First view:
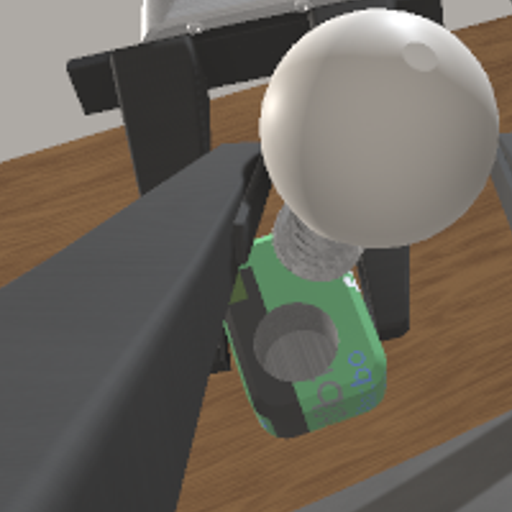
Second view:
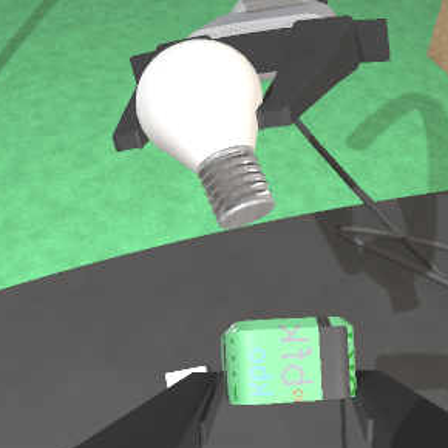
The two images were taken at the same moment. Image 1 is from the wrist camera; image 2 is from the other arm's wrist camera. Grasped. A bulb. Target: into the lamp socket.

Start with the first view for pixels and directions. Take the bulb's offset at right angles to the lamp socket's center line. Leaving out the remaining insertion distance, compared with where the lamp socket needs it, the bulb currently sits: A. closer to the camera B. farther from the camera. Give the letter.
B

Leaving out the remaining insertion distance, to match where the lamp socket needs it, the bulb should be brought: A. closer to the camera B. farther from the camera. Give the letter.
A

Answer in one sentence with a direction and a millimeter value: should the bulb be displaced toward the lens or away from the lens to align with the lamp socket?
It should be displaced 7.5 mm toward the lens.

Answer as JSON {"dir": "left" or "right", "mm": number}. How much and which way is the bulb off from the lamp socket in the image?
{"dir": "right", "mm": 7.7}

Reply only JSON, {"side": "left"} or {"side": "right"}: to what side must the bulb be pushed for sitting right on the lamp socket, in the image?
{"side": "left"}

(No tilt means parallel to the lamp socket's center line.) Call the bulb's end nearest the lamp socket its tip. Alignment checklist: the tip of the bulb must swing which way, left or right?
right

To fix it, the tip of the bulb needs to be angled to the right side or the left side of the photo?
It needs to be angled to the right side.
